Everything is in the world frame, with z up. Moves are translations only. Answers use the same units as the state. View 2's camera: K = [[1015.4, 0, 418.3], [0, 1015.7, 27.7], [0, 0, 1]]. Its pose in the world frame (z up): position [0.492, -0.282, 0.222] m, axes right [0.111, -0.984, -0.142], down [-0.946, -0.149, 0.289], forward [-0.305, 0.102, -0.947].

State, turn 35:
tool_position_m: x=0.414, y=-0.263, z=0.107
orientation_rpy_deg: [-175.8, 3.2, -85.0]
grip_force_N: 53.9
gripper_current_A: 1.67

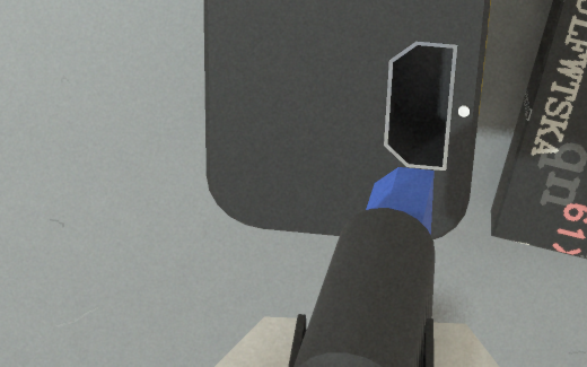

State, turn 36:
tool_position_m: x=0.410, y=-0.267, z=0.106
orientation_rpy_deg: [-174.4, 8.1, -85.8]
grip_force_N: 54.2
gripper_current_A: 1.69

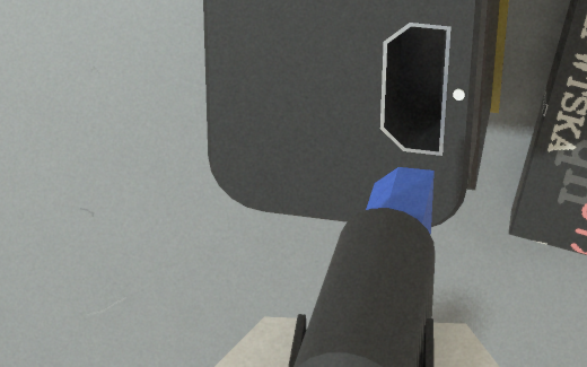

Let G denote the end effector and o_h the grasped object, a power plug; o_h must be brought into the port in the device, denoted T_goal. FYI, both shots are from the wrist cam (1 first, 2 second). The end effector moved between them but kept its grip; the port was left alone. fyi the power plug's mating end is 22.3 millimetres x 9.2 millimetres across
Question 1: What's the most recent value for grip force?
54.2 N
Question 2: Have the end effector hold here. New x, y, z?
x=0.410, y=-0.267, z=0.106
